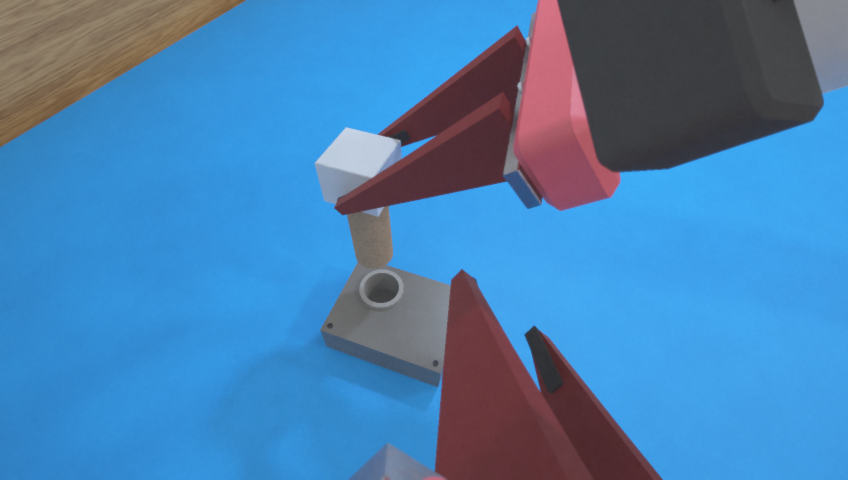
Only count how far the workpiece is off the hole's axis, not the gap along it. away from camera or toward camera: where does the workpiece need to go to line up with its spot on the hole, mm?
toward camera, 4.9 mm

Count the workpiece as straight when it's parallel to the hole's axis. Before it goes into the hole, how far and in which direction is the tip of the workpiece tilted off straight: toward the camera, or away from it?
2.9° toward the camera

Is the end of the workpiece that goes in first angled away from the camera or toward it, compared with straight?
toward

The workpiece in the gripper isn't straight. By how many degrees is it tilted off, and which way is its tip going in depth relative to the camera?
2.9°, tip toward the camera

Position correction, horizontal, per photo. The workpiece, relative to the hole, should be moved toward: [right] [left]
Right

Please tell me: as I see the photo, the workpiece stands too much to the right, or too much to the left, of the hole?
Too much to the left

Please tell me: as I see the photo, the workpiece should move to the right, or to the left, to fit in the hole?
To the right
